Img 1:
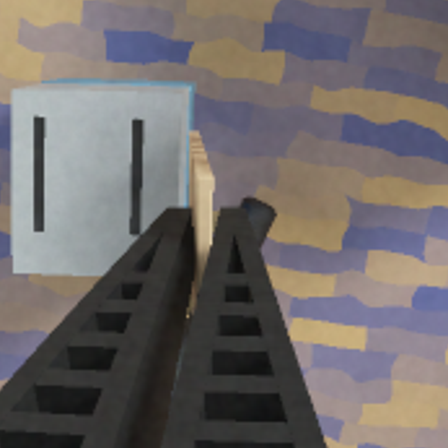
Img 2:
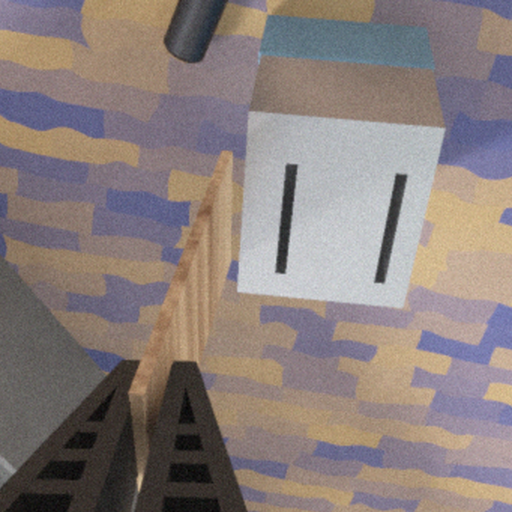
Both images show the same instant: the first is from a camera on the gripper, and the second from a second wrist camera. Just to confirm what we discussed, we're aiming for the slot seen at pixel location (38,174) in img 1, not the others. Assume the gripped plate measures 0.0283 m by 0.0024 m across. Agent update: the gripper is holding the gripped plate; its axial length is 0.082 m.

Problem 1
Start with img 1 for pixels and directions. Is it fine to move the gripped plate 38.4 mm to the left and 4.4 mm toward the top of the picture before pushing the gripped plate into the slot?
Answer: No. Swing the gripped plate's rear end 4° to the left, pivoting on its tip. Then make that move, and push it straight in.
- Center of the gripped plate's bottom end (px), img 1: [193, 189]
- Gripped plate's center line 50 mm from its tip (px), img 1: [198, 229]
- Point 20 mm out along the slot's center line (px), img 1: [19, 187]
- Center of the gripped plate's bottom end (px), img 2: [226, 208]
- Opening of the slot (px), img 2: [390, 231]
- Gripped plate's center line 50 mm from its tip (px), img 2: [182, 338]
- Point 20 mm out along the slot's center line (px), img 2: [393, 278]
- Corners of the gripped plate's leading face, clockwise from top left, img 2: [222, 150], [232, 150], [231, 261], [221, 260]
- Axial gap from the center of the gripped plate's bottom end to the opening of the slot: 0.4 mm
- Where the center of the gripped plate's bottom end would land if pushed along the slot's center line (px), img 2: [226, 207]
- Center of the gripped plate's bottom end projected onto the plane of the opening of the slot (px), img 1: [193, 189]
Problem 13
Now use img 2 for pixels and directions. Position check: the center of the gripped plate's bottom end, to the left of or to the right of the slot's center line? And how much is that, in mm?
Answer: Left, 38.4 mm
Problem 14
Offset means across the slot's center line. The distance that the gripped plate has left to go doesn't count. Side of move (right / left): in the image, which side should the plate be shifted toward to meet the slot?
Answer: Right
